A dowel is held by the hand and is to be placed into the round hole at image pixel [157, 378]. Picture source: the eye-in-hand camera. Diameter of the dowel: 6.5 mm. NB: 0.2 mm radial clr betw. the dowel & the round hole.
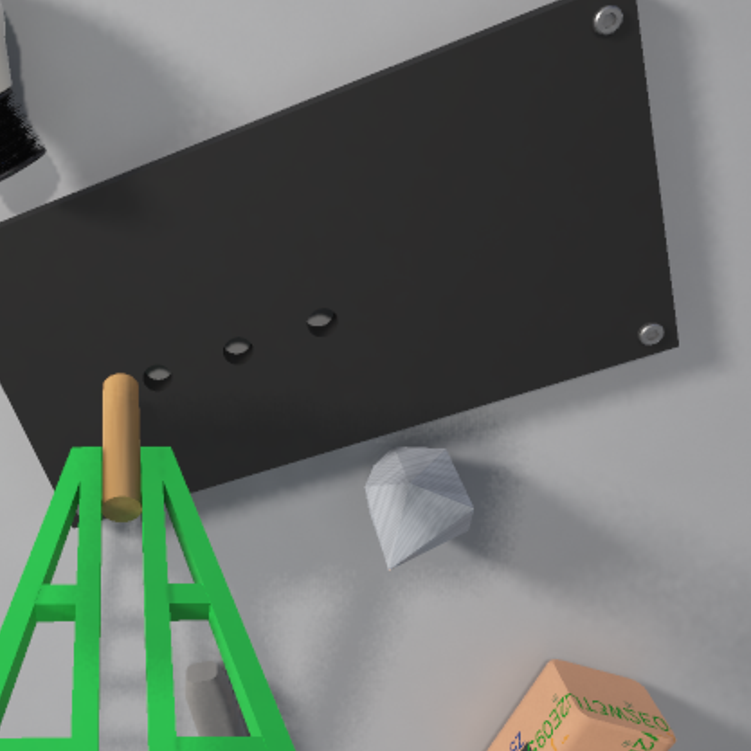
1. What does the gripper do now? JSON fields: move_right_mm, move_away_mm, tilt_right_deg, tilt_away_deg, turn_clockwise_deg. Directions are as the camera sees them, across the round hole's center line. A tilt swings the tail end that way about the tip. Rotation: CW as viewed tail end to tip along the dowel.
{"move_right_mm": 7.3, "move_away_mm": 15.9, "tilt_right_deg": -5, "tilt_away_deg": -17, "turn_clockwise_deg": 0}
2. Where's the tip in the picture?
x=120, y=387
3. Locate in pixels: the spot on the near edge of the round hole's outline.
x=159, y=364
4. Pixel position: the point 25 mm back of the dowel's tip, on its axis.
x=121, y=489
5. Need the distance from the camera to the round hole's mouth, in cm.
20.4 cm
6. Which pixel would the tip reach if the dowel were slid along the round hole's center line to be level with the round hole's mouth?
x=132, y=310
